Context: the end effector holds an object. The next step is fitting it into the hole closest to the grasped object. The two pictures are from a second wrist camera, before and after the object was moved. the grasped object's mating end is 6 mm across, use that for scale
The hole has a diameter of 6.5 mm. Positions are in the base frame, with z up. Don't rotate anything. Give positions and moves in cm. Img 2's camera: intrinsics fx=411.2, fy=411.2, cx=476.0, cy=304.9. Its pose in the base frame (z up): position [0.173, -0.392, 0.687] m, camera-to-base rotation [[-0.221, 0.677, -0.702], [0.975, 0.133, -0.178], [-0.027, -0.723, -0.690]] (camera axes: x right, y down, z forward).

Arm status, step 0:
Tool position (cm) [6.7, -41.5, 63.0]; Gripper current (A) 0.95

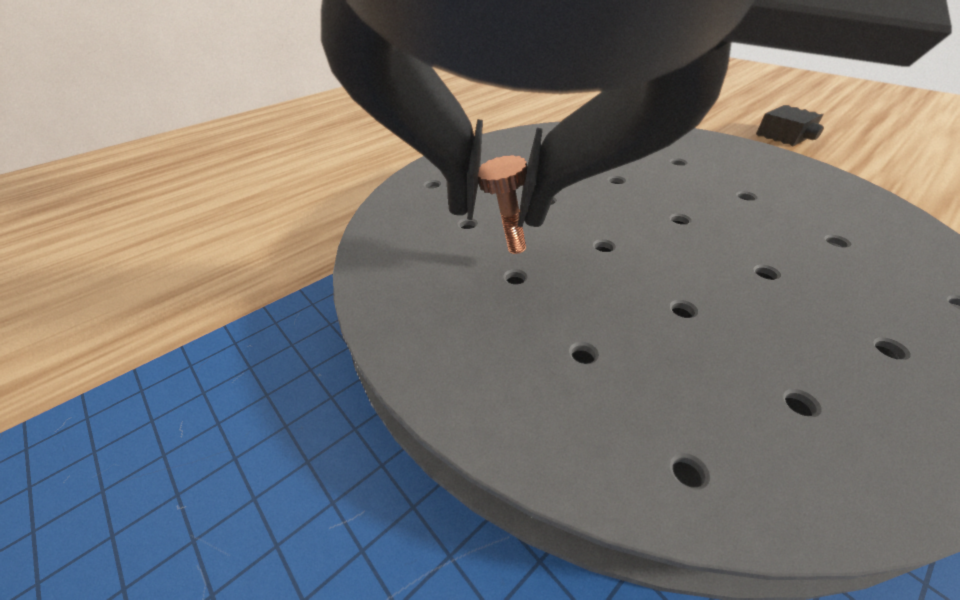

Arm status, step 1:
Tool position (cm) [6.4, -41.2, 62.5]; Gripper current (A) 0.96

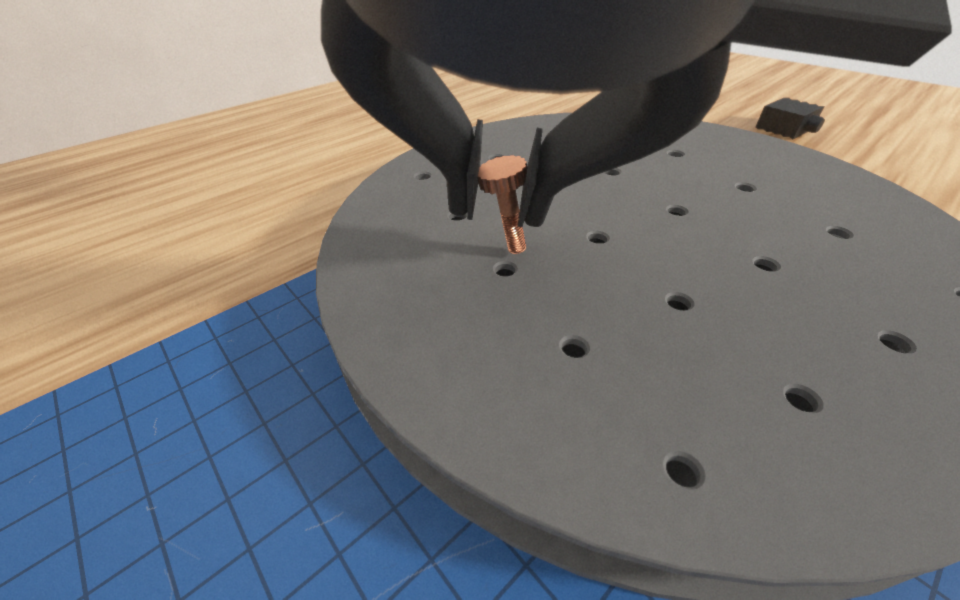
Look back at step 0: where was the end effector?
[6.7, -41.5, 63.0]
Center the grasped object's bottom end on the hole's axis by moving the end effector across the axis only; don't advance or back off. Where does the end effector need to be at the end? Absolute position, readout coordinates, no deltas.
[7.2, -41.5, 62.5]
